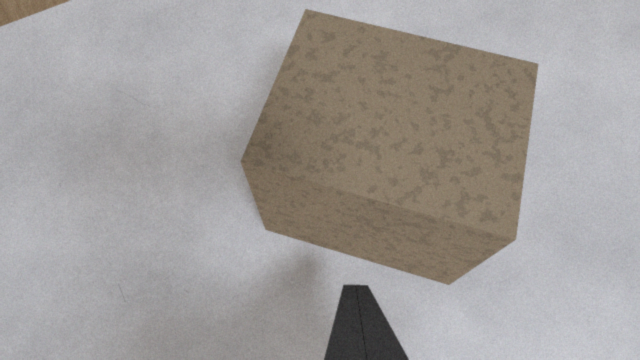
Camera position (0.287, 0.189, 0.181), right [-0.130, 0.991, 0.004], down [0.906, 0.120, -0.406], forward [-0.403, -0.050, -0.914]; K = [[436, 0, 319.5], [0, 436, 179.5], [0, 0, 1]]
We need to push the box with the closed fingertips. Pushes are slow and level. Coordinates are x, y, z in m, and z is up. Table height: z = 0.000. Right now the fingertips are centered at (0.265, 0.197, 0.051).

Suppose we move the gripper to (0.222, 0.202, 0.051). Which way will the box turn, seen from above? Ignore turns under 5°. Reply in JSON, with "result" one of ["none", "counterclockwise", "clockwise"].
{"result": "none"}

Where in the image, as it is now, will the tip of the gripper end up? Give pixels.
(383, 165)

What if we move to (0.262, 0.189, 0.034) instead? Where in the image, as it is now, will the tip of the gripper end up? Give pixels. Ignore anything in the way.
(326, 292)

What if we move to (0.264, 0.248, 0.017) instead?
(489, 327)

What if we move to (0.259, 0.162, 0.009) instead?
(257, 287)

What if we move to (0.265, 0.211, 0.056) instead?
(404, 300)

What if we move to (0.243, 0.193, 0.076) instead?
(352, 192)
